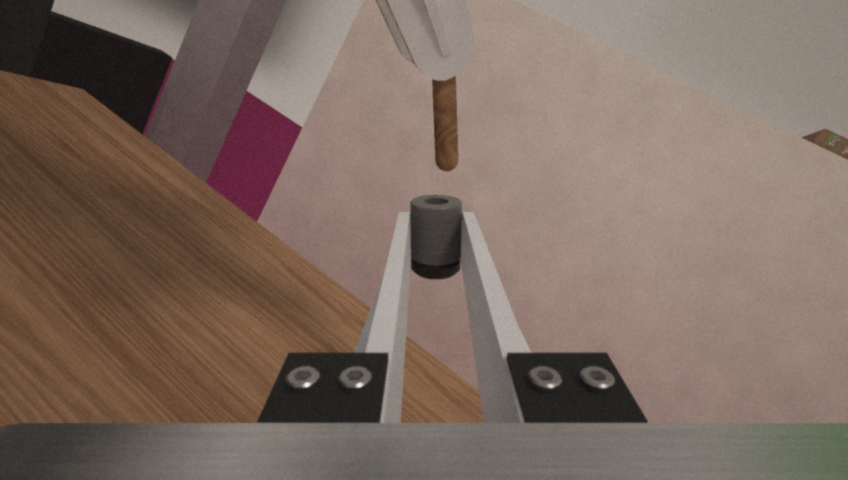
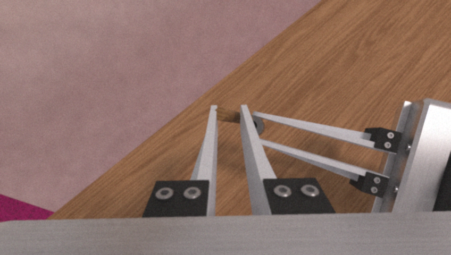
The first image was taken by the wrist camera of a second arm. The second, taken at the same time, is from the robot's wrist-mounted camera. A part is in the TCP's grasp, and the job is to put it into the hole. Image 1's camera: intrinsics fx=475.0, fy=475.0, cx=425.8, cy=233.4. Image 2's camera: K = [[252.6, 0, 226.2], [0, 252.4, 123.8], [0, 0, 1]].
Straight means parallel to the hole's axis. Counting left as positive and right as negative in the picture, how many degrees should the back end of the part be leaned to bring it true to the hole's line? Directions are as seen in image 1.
-2.7°
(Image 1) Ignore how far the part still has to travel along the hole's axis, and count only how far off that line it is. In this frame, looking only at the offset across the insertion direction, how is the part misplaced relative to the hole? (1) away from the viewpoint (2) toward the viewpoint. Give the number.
1
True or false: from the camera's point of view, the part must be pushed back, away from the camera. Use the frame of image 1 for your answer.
False
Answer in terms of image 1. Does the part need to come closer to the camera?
Yes.
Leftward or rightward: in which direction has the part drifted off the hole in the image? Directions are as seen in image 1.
Rightward
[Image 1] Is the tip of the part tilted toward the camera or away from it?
toward
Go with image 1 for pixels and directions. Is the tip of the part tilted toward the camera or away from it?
toward
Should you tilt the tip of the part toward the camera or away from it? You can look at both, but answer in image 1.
away
